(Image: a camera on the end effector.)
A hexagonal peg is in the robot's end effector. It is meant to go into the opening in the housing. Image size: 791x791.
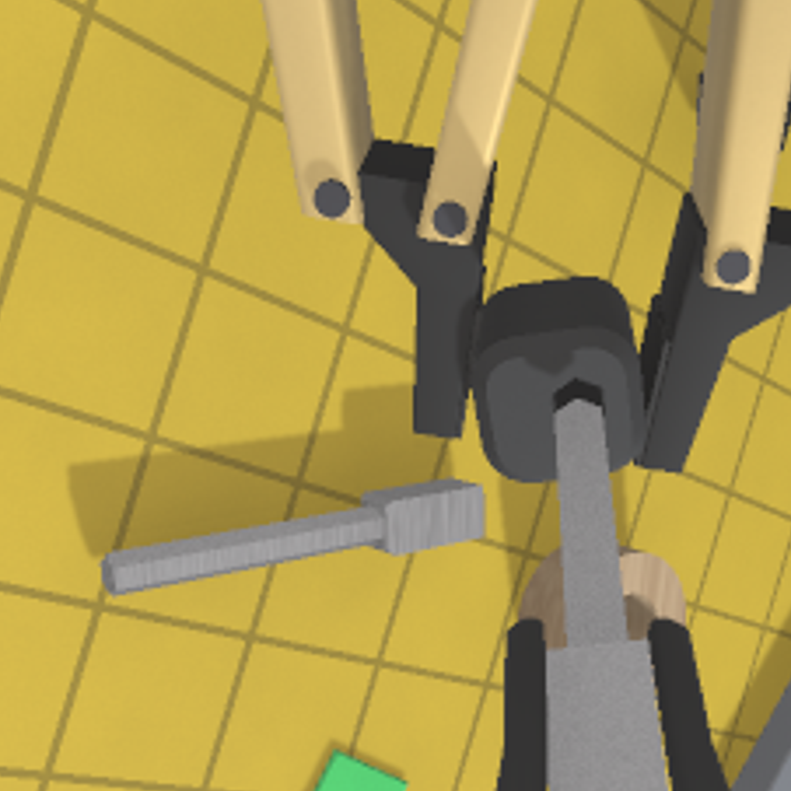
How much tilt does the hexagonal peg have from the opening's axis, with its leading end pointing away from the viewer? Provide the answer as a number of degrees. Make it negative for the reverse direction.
-5
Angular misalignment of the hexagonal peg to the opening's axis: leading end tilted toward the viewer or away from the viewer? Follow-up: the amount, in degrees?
Toward, 5°
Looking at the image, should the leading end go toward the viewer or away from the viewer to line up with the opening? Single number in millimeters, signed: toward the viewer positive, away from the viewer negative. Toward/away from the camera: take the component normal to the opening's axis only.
0.1
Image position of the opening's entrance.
(578, 404)
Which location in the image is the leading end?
(579, 420)
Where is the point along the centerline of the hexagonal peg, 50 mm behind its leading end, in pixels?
(601, 680)
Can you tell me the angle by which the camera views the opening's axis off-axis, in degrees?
25°
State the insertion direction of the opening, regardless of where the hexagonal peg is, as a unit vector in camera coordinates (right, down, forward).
[0.01, -0.52, 0.85]
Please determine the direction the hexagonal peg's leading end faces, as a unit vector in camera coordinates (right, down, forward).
[0.00, -0.60, 0.80]
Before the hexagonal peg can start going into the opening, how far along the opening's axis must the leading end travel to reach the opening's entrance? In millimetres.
4.7 mm
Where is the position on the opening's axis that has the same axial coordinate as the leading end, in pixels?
(579, 419)
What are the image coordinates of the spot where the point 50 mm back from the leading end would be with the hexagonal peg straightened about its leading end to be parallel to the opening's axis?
(597, 647)
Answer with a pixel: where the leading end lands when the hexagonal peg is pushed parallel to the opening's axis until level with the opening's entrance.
(578, 404)
